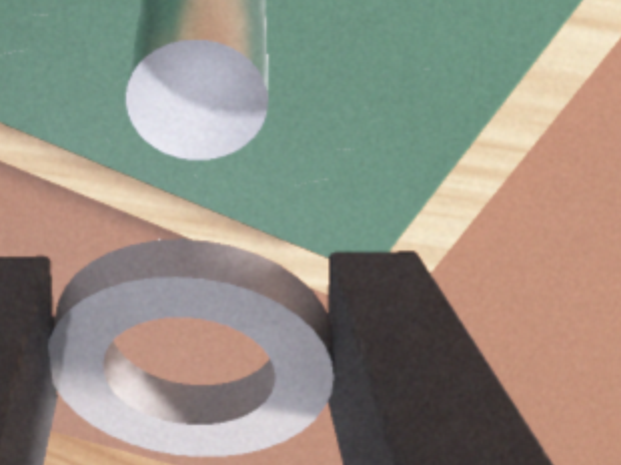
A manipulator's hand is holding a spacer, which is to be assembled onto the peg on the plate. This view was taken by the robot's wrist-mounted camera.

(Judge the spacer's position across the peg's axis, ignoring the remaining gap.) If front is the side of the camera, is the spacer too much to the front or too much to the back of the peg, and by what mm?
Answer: Too much to the back, 12.8 mm.

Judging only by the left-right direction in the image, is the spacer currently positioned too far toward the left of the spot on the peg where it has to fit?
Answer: No

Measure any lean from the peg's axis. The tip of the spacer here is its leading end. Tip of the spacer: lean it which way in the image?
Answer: Left

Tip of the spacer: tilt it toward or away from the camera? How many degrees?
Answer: Away, 8°

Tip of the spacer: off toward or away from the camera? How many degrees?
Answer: Toward, 8°

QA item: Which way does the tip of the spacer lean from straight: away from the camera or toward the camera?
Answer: The tip leans 8° toward the camera.
